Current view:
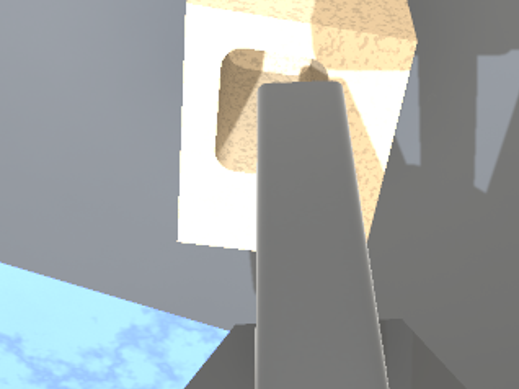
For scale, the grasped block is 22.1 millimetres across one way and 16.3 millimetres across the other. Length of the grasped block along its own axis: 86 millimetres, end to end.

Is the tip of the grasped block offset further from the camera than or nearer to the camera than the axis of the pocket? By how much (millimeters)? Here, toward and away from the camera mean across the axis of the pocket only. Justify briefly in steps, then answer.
Tip at (302, 134), pocket at (270, 117)
Gap along the axis ≈ 8.8 mm
Pushed straight in, it lands at (301, 112)
Its miss has a component of 6.8 px nearer to the camera
Scale that way ≈ 4.54 px/mm
Offset = 6.8 / 4.54 = 1.5 mm
So: Nearer, 1.5 mm
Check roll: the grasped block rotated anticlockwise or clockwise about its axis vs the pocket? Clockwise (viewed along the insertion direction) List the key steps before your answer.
Across its tip, its midline runs from (264, 135) to (340, 132)
Matched to the pocket, that would run from (264, 129) to (339, 138)
So it's rolled about 11° anticlockwise
So: Anticlockwise
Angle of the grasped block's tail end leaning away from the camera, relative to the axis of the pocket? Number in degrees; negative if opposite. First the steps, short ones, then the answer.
If it were straight, the grasped block would be seen about 29° from end-on
It's seen about 29° from end-on
Its tail end leans 29 - 29 = 0°
So: 0
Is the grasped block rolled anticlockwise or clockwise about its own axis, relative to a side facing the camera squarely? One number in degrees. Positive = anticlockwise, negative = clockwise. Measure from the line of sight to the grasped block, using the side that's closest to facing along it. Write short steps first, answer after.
Across its tip, its midline runs from (264, 135) to (340, 132)
Square to the camera, that would run from (264, 136) to (340, 131)
So it's rolled about 1° clockwise
So: -1
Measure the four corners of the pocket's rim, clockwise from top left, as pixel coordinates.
(222, 44), (332, 61), (311, 181), (213, 168)
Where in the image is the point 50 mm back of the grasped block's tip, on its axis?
(314, 301)
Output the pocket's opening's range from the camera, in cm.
17.1 cm
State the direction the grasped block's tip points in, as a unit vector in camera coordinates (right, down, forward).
[-0.07, -0.73, 0.68]
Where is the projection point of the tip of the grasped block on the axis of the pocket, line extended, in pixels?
(269, 140)
